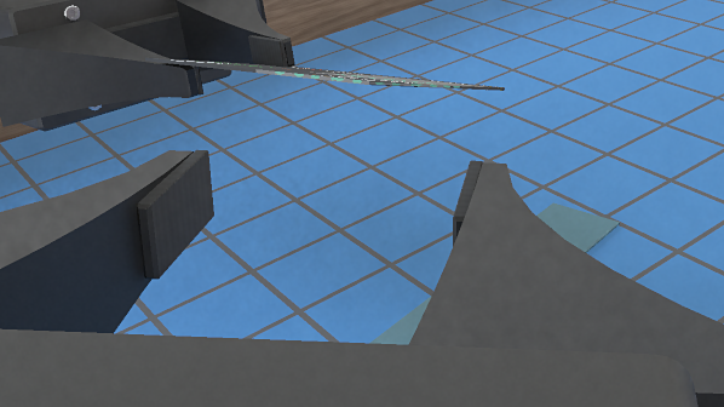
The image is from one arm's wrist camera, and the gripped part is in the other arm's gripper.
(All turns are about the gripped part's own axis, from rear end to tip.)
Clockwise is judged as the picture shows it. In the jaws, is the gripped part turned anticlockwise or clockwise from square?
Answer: Clockwise

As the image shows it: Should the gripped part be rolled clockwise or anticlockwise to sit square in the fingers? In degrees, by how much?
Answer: Anticlockwise, 18 deg

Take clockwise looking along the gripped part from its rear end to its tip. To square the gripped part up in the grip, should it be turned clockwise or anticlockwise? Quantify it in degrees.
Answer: Clockwise, 18 deg
